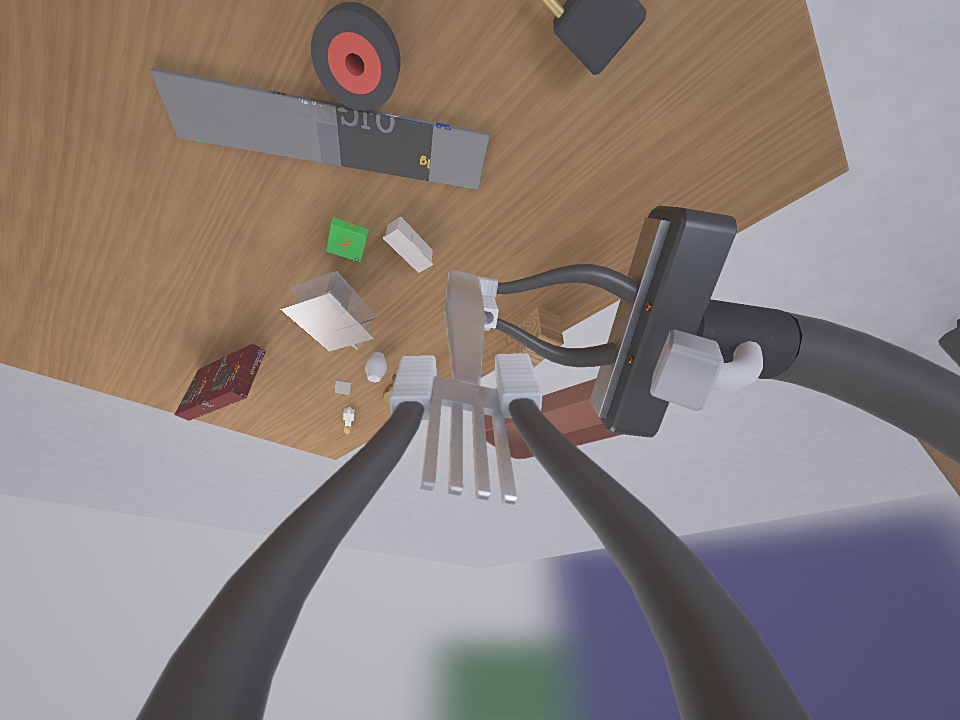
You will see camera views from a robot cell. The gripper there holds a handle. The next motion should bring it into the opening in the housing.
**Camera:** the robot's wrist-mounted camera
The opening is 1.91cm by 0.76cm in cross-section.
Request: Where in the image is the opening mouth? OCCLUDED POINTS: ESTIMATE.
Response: (477, 316)
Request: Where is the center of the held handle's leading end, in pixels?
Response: (464, 275)
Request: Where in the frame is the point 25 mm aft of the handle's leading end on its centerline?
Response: (464, 290)
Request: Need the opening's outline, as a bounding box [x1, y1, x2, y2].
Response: [460, 309, 494, 324]
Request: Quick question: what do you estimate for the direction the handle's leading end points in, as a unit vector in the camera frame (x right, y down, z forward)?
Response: [-0.04, -0.46, 0.88]
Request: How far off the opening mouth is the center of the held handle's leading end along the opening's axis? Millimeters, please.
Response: 5.3 mm
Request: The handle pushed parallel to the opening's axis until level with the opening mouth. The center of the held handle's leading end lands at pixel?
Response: (463, 273)
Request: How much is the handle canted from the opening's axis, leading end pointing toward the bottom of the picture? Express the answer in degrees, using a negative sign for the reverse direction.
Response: -4
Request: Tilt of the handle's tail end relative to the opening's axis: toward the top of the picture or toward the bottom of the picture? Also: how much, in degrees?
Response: 4° down
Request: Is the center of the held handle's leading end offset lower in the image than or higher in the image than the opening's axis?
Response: higher
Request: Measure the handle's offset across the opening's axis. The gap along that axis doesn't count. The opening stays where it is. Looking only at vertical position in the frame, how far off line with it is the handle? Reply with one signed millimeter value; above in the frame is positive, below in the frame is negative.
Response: +24.2 mm
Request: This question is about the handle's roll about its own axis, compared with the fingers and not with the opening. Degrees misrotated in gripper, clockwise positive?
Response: +16°
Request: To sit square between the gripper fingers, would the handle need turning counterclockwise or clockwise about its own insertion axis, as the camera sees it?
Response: Counterclockwise
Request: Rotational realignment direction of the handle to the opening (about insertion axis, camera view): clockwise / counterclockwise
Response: counterclockwise
